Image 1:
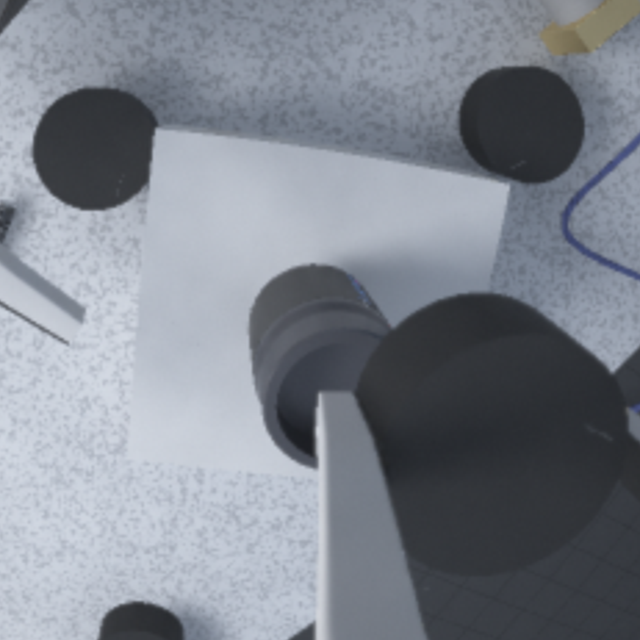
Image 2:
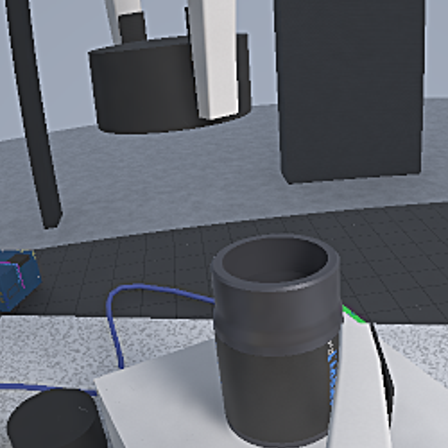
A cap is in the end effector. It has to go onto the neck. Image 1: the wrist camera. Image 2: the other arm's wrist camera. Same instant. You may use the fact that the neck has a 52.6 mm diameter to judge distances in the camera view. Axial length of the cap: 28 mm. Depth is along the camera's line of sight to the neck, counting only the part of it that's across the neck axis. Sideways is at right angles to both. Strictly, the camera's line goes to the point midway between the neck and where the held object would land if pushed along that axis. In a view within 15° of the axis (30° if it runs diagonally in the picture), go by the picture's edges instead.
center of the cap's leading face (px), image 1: (468, 407)
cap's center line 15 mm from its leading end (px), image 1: (489, 436)
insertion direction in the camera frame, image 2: [0.04, 0.85, 0.53]
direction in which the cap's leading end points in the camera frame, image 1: [0.00, -0.41, 0.91]
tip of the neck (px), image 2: (274, 258)
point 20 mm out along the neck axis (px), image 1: (351, 432)
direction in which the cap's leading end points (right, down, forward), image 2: [0.04, 0.85, 0.53]
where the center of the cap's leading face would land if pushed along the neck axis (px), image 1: (407, 324)
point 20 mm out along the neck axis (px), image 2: (272, 212)
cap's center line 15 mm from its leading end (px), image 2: (170, 76)
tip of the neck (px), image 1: (341, 404)
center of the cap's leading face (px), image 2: (174, 115)
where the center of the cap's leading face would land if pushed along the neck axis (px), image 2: (191, 263)
